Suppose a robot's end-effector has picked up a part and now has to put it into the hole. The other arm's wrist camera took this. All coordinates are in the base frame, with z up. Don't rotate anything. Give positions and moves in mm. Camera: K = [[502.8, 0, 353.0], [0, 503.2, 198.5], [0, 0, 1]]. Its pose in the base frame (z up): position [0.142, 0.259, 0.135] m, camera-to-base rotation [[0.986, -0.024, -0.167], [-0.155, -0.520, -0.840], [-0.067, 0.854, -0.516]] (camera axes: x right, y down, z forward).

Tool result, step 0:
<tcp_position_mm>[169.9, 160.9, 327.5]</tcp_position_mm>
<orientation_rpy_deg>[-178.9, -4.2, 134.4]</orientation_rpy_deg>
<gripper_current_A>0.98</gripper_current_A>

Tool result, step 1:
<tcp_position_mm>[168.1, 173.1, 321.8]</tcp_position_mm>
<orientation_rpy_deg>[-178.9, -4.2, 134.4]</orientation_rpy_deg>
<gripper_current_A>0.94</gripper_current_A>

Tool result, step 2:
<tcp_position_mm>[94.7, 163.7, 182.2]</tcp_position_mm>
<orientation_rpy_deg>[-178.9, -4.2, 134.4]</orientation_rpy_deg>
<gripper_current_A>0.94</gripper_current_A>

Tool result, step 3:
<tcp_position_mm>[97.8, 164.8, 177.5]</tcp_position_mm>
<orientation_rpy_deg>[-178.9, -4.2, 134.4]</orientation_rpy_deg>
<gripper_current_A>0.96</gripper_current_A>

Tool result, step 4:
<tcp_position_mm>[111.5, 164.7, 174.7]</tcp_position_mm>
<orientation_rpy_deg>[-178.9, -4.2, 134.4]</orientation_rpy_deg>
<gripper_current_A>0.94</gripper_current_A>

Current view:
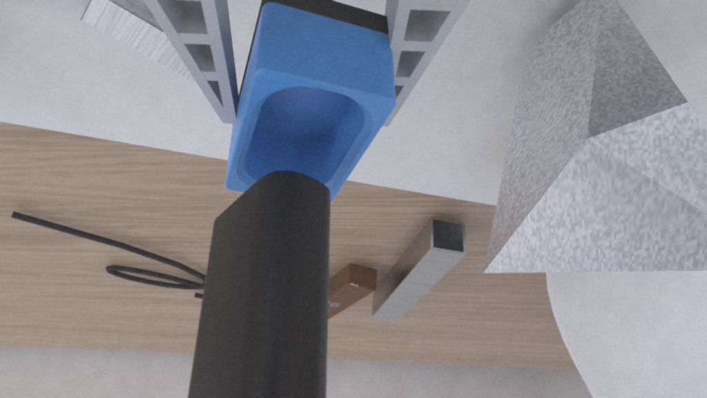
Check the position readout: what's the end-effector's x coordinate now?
111.5 mm
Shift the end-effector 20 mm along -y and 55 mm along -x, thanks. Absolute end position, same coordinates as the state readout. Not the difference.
[56.5, 144.7, 174.7]
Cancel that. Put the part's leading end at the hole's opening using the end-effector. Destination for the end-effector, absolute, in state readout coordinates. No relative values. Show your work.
Now at [111.5, 164.7, 174.7]
Move by [6.7, 4.5, -11.0]
x: 111.5 + 6.7 = 118.2
y: 164.7 + 4.5 = 169.2
z: 174.7 - 11.0 = 163.7
Final answer: [118.2, 169.2, 163.7]
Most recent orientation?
[-178.9, -4.2, 134.4]
